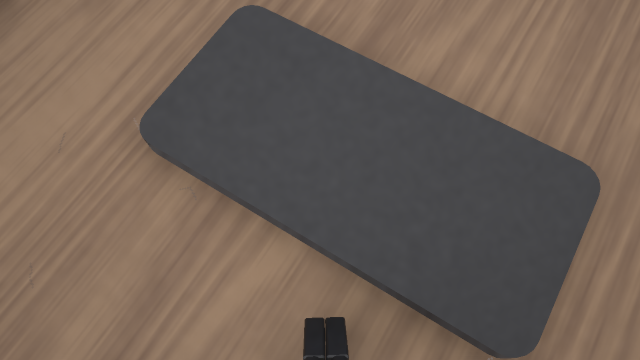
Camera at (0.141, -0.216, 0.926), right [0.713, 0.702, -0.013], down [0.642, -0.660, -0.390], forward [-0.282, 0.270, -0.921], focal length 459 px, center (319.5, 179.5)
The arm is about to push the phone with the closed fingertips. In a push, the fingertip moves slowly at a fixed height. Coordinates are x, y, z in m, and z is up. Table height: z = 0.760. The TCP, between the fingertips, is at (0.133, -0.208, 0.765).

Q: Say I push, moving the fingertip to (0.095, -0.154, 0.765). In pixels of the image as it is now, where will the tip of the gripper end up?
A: (351, 160)

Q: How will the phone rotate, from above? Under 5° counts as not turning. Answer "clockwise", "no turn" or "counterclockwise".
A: no turn

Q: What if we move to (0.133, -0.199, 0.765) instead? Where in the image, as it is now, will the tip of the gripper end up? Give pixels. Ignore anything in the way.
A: (344, 317)

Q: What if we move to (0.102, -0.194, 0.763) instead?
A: (291, 244)
